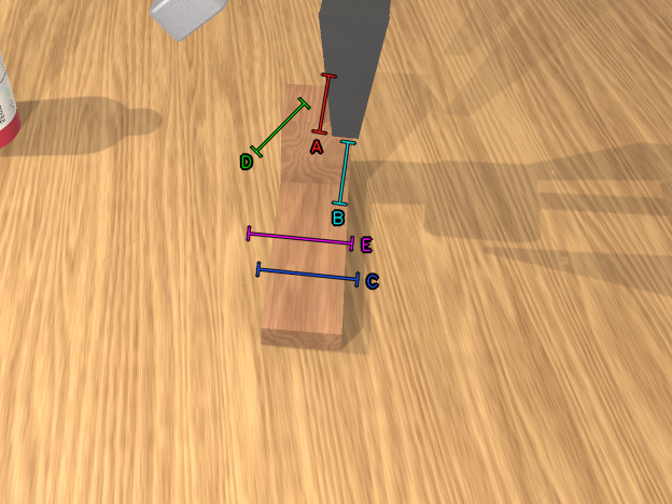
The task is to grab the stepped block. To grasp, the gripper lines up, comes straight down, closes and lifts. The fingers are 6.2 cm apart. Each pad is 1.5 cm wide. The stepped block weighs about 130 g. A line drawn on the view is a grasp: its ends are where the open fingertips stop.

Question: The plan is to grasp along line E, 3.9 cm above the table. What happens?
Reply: The fingers miss it, and close on air.
